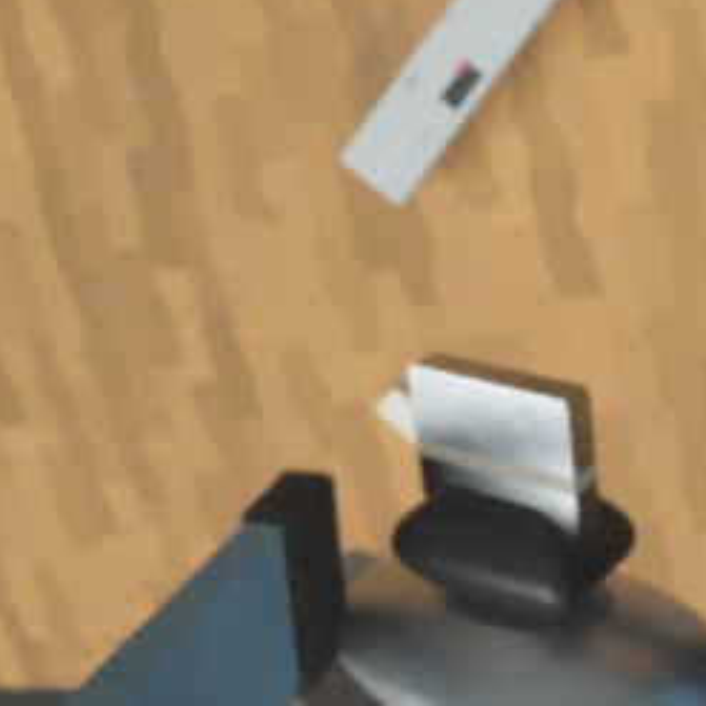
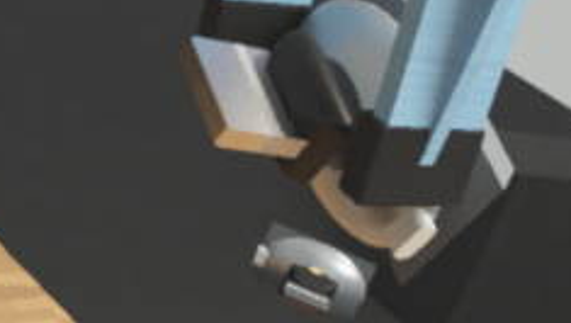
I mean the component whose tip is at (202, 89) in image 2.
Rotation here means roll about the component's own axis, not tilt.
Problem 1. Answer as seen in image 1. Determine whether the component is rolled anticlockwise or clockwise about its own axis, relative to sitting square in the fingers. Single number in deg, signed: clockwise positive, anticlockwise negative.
23.6
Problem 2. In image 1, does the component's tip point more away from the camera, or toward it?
Toward
